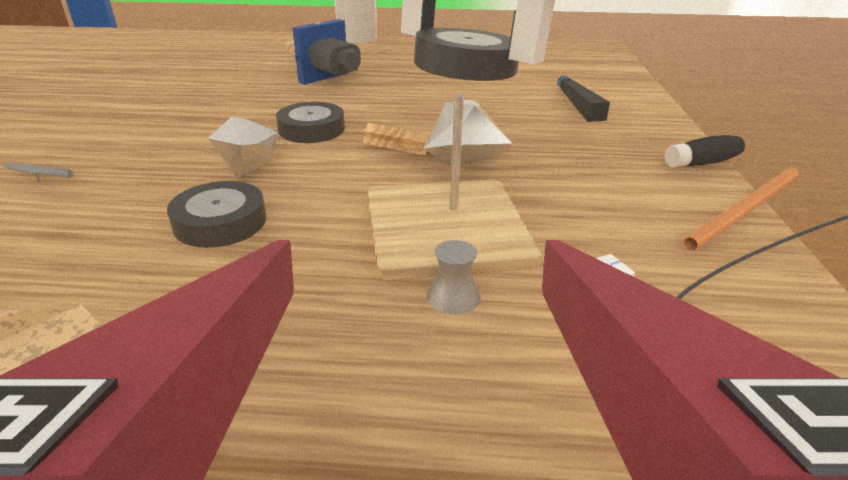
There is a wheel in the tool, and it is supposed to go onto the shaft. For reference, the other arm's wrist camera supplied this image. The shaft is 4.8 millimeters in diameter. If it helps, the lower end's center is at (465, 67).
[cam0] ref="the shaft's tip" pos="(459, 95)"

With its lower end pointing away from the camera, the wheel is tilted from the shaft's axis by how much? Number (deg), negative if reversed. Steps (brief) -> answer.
Lower end at (465, 67)
10 mm back along its center line: (467, 46)
If it were straight, that would be at (466, 46)
The difference has a component of 0.3 px further from the camera
At about 0.54 px/mm, that's 0.3 / 0.54 = 0.6 mm
Its rear end leans asin(0.6 / 10) = 3° that way, so its lower end points nearer to the camera
Answer: -3

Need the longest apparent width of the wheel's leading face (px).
104 px

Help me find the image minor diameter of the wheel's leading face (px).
24 px

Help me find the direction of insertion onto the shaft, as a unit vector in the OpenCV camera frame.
[-0.01, 0.83, 0.55]

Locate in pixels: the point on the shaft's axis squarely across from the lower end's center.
(460, 68)

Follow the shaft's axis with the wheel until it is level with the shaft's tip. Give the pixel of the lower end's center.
(463, 95)
